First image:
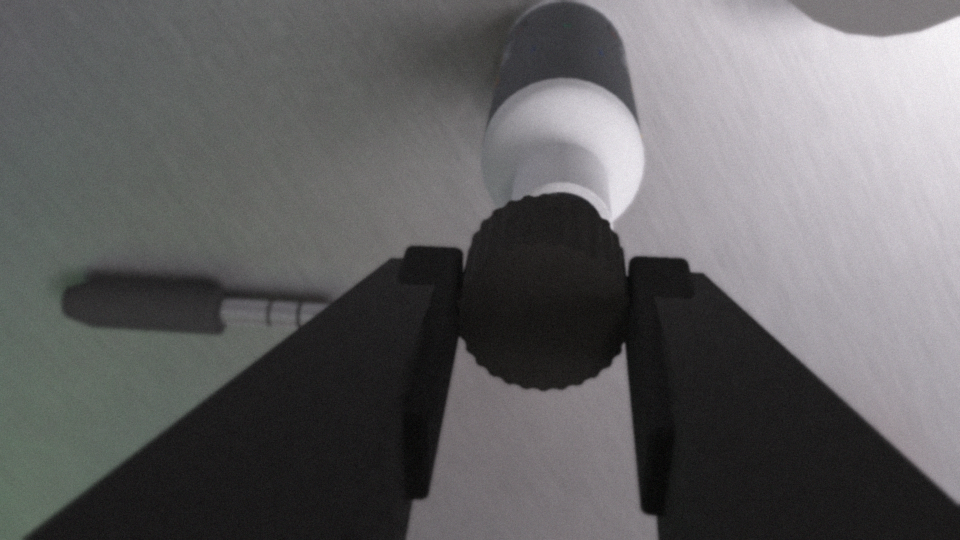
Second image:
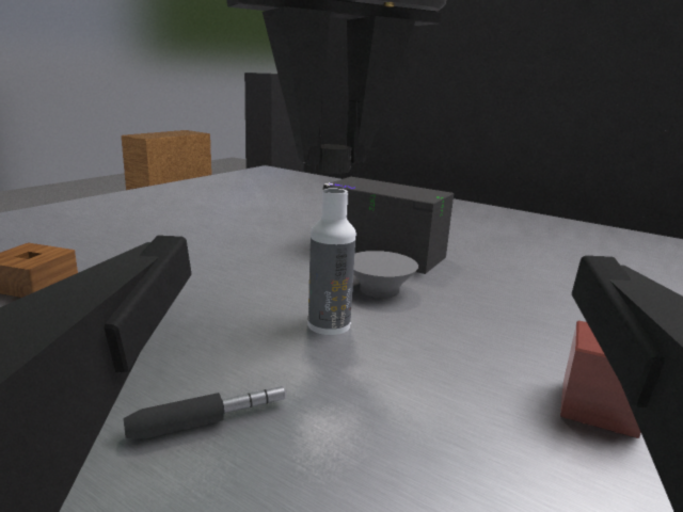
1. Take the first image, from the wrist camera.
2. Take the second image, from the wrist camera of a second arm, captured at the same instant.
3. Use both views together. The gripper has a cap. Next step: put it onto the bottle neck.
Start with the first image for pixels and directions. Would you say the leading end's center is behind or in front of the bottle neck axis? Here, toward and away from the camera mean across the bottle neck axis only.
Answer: in front

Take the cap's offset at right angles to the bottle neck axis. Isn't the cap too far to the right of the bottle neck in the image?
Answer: No

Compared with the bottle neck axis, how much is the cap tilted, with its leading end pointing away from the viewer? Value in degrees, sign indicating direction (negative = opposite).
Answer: 0
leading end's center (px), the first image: (545, 265)
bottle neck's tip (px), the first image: (560, 231)
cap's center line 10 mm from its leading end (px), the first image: (543, 306)
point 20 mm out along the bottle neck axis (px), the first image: (559, 306)
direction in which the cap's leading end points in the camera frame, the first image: [0.08, -0.48, 0.87]
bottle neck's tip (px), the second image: (335, 190)
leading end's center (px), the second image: (332, 170)
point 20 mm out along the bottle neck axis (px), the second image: (336, 155)
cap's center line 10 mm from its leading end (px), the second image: (333, 152)
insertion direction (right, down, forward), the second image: [-0.05, 0.94, 0.34]
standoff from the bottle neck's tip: 11.7 mm
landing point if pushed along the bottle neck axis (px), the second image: (331, 190)
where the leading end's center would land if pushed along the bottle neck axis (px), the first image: (547, 225)
